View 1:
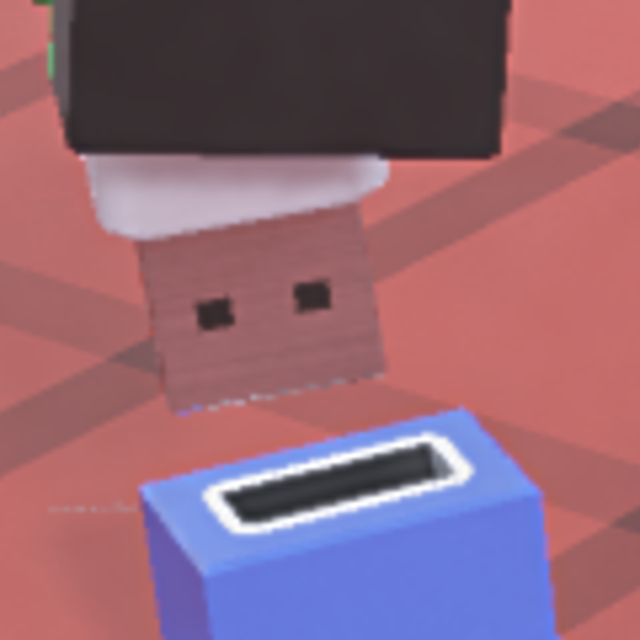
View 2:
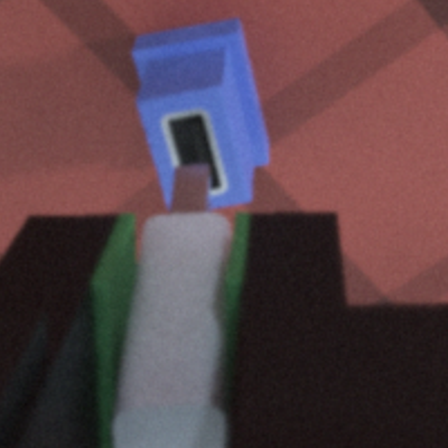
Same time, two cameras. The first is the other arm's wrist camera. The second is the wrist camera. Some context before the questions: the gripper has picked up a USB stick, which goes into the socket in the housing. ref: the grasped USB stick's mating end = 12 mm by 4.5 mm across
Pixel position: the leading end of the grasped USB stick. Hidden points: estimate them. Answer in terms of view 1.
[275, 378]

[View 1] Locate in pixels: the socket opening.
[338, 484]

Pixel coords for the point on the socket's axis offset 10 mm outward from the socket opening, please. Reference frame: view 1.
[318, 323]

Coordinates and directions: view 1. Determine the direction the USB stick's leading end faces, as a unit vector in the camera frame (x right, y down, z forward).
[0.05, 0.85, 0.52]

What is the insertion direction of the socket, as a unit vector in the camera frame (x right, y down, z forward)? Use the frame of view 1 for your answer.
[0.02, 0.88, 0.48]

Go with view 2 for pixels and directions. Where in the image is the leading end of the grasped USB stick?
[194, 201]

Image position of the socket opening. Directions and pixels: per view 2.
[195, 154]

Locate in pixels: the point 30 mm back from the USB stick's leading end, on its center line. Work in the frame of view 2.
[179, 380]

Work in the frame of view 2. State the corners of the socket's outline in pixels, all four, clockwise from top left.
[166, 119], [202, 113], [222, 188], [187, 194]

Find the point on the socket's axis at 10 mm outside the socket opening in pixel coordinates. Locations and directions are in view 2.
[188, 195]

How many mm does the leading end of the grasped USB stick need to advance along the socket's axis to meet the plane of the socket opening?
7.3 mm

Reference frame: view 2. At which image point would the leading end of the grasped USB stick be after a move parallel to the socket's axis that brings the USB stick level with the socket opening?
[198, 171]

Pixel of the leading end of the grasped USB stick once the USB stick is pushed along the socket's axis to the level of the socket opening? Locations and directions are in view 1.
[290, 495]

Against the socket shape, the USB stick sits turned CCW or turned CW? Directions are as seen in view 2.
CW

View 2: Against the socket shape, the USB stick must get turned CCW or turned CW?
CCW

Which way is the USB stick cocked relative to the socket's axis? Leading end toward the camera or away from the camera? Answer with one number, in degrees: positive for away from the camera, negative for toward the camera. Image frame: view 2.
-2

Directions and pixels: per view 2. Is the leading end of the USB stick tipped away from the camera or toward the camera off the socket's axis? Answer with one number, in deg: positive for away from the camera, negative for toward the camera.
-2

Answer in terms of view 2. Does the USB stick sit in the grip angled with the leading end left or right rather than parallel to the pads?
Left

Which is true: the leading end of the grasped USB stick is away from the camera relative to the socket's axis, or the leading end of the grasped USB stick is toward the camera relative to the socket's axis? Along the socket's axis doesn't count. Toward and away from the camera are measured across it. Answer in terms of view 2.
Away

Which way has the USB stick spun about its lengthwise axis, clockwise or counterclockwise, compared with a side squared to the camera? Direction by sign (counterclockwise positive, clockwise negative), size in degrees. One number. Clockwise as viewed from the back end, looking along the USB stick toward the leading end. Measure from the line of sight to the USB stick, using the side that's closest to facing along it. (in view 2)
6

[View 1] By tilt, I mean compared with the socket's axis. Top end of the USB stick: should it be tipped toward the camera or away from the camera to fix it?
away

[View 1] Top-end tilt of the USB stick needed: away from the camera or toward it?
The top end needs tilting 2° away from the camera.
